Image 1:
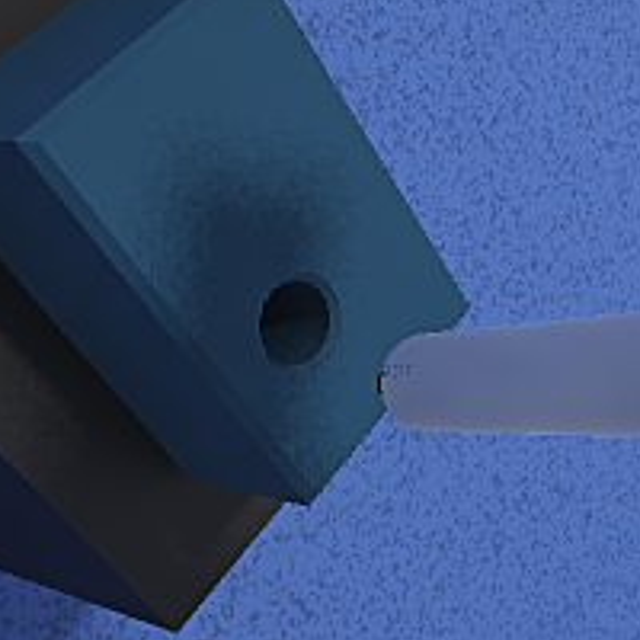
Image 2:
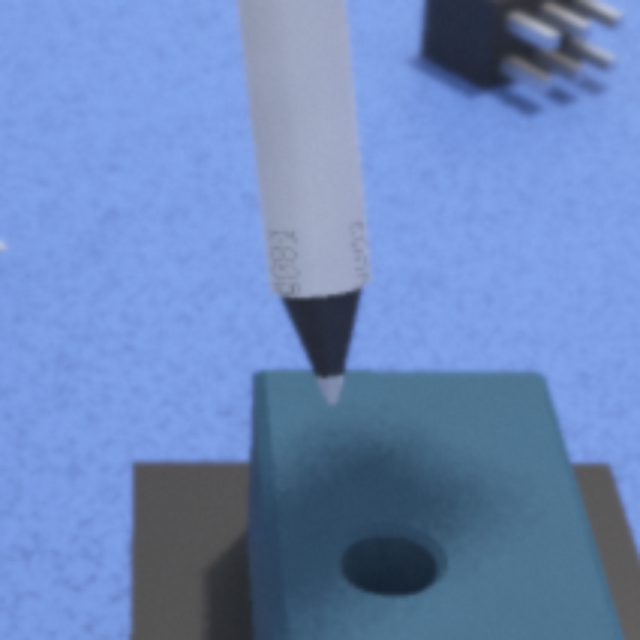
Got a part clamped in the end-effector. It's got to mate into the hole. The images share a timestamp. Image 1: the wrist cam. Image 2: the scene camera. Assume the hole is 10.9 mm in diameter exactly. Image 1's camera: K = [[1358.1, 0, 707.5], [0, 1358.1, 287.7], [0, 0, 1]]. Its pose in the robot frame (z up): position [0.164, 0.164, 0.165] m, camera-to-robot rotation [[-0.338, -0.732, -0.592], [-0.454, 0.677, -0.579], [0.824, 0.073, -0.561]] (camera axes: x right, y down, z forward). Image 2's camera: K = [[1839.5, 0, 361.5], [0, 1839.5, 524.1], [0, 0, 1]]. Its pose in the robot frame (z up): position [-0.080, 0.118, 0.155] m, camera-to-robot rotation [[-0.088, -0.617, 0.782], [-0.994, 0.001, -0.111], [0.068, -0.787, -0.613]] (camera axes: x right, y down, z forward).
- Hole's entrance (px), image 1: x=300, y=324
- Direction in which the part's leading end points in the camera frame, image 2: [0.09, 0.93, 0.35]
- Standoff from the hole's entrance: 20.7 mm
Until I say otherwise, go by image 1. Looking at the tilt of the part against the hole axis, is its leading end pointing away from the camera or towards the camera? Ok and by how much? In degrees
19° away
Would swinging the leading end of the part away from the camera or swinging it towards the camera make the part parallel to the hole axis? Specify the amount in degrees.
19° towards
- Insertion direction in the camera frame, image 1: [-0.82, -0.07, 0.56]
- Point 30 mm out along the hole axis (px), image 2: x=413, y=327
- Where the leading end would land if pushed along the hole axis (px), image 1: x=261, y=365
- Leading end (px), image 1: x=377, y=384
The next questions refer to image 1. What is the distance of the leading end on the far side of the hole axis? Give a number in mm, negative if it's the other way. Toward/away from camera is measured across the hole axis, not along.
-4.9
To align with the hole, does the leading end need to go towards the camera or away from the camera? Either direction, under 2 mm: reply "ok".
Away
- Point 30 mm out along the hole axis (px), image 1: x=474, y=347
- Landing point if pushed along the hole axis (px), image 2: x=321, y=557
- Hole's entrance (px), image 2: x=389, y=558
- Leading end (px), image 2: x=332, y=402
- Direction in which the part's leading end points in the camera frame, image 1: [-0.61, 0.07, 0.79]
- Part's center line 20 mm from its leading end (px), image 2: x=312, y=210
